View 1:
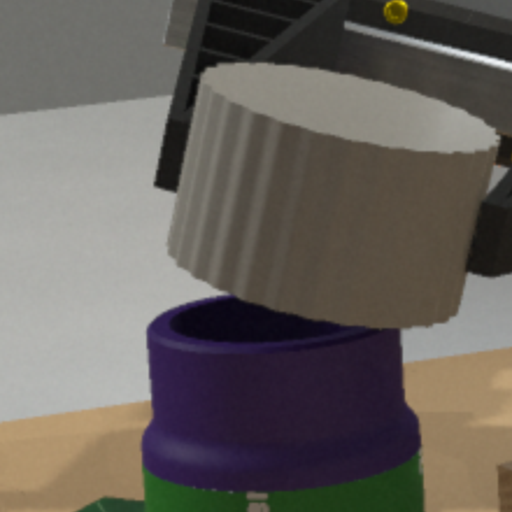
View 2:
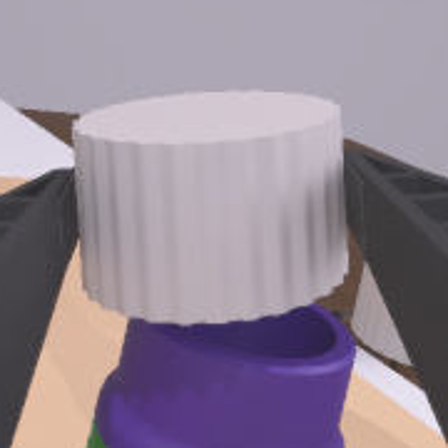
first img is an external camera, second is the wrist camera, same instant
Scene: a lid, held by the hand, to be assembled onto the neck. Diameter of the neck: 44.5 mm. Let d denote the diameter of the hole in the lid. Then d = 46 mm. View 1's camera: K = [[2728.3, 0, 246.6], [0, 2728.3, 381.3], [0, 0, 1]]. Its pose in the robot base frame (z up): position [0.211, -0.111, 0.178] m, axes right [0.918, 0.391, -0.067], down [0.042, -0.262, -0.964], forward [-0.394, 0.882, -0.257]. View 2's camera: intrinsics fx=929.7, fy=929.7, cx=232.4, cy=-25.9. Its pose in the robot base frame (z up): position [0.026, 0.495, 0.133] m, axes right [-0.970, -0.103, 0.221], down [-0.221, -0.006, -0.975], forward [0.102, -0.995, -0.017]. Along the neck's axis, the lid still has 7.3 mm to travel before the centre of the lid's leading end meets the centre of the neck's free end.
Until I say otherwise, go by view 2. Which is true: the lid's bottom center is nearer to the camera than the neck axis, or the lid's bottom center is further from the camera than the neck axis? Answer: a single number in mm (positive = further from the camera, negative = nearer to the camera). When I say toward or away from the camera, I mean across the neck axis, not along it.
-0.6

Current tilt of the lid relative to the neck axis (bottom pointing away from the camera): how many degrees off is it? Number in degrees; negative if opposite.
3

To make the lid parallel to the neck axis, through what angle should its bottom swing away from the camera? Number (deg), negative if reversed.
-3
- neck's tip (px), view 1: [272, 316]
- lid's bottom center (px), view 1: [313, 276]
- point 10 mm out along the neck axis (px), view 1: [269, 260]
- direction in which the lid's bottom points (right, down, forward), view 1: [-0.20, 0.93, 0.31]
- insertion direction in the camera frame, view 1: [0.07, 0.96, 0.26]
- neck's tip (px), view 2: [246, 314]
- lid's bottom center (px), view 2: [215, 269]
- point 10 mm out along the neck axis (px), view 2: [257, 264]
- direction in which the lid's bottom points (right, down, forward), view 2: [0.05, 1.00, 0.04]
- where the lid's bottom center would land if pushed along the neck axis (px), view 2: [207, 305]
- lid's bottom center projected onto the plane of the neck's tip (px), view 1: [315, 317]
